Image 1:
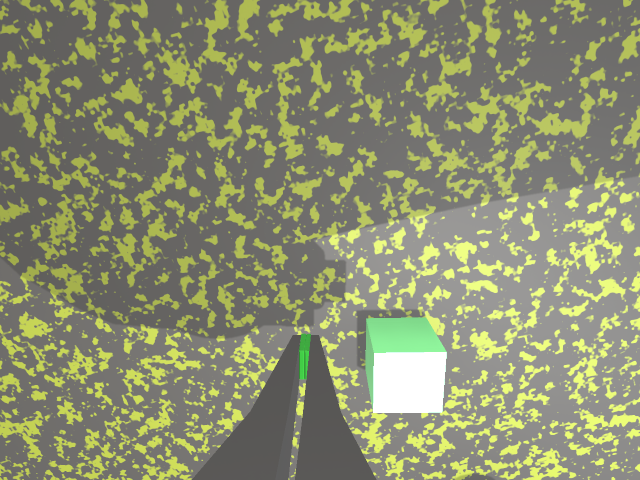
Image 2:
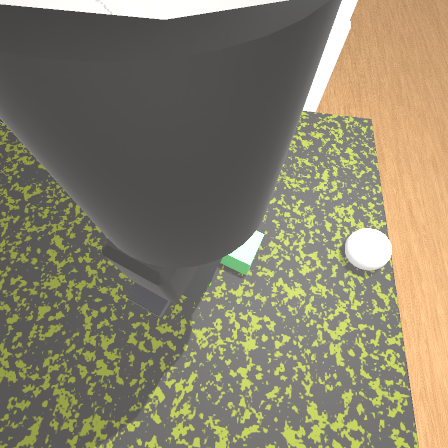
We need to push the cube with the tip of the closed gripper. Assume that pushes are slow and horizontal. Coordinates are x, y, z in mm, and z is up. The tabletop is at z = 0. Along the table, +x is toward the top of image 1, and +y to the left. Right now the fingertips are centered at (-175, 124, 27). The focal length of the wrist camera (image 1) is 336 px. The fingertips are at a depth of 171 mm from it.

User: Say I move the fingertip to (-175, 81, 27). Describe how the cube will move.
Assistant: It slides, and turns clockwise by about 20° (seen from above).
